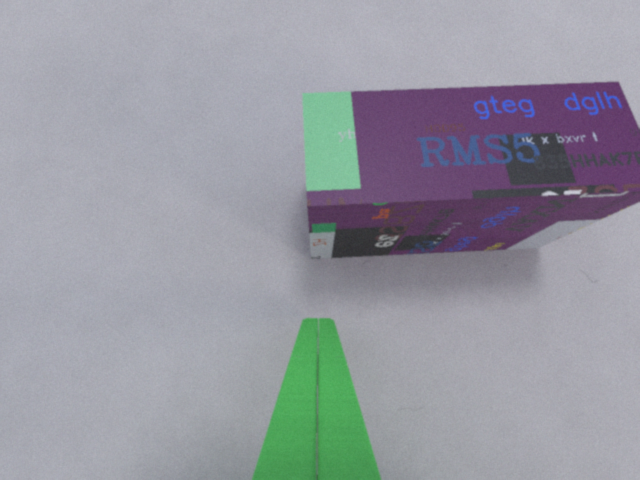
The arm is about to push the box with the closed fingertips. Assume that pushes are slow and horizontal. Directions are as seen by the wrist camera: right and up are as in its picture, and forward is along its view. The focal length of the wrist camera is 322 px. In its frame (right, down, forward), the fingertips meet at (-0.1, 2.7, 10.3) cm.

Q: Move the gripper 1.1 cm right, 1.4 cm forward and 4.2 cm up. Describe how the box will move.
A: It slides, and turns clockwise by about 25° (seen from above).
